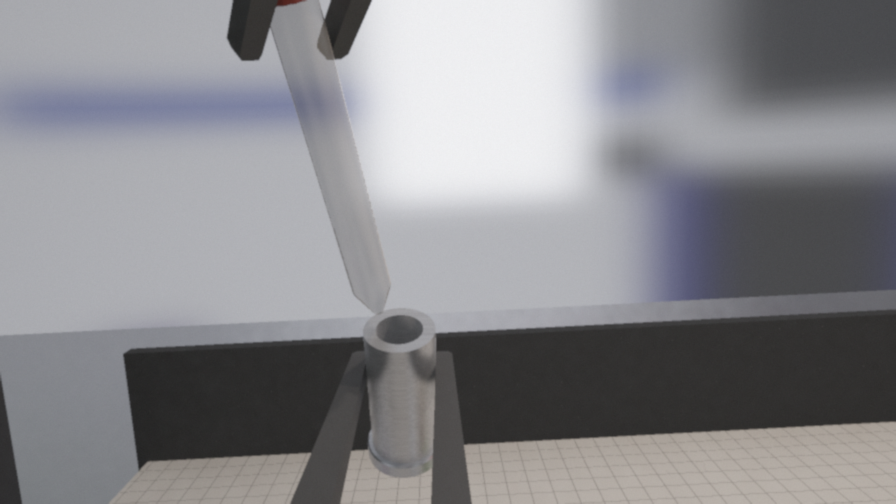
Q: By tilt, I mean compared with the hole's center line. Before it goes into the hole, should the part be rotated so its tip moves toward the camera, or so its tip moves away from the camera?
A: It should be rotated so its tip moves toward the camera.
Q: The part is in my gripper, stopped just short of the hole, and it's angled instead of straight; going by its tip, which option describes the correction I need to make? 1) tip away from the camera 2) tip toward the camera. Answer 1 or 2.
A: 2
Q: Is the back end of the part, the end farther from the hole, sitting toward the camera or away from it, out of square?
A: Toward the camera
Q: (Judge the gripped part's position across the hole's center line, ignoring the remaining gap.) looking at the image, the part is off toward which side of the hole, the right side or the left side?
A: the left side
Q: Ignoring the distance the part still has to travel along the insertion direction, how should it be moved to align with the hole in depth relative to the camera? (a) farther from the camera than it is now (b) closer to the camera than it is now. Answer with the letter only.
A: b
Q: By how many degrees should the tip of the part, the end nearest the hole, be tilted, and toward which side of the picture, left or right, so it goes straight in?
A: 8° to the left
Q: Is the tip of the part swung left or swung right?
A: It's swung right.
